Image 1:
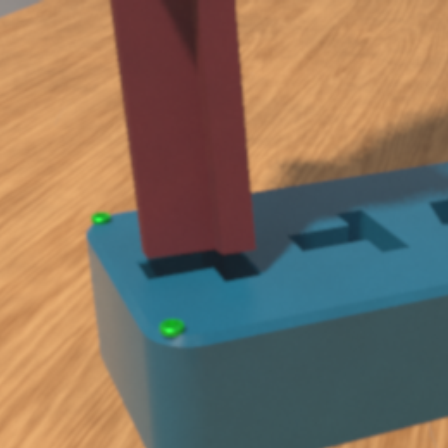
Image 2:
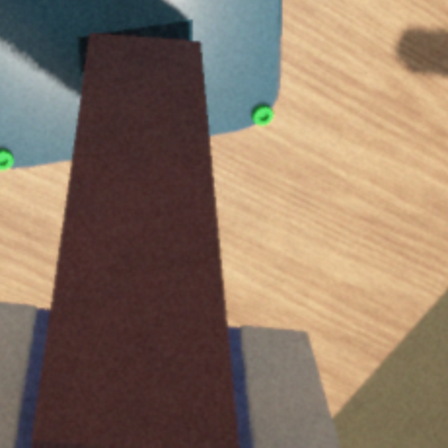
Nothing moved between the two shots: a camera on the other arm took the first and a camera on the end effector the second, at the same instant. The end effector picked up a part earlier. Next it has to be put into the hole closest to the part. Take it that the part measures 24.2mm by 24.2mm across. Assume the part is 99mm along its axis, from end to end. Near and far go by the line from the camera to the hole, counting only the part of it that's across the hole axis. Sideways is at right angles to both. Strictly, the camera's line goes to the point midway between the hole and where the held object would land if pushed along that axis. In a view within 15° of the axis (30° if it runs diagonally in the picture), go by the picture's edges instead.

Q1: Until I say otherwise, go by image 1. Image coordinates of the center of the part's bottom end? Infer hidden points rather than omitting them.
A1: (194, 248)

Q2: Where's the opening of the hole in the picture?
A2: (193, 261)

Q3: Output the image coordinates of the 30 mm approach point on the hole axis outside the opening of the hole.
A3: (188, 138)

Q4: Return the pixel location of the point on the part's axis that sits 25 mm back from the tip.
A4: (182, 140)

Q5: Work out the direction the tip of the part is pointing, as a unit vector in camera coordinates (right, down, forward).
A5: [0.09, 0.93, 0.36]

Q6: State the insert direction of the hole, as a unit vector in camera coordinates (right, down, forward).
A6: [0.01, 0.81, 0.59]

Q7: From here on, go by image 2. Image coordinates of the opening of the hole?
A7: (137, 78)

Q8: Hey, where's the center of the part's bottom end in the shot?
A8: (141, 85)

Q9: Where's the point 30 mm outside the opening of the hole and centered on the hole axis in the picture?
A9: (175, 158)

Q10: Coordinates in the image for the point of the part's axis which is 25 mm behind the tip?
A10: (139, 152)

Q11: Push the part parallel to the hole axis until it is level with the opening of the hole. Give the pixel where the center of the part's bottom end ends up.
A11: (137, 77)

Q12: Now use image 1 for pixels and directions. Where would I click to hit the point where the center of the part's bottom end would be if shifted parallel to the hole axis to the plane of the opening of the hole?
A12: (194, 261)

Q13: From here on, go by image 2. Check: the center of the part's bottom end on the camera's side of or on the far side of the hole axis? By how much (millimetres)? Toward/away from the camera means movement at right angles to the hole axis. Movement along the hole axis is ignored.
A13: 0 mm

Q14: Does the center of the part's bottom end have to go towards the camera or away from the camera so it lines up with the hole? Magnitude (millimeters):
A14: 0 mm

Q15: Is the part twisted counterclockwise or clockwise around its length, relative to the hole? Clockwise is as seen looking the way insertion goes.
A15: clockwise

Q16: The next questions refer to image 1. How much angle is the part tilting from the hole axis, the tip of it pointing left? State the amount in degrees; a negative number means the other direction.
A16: -3.8
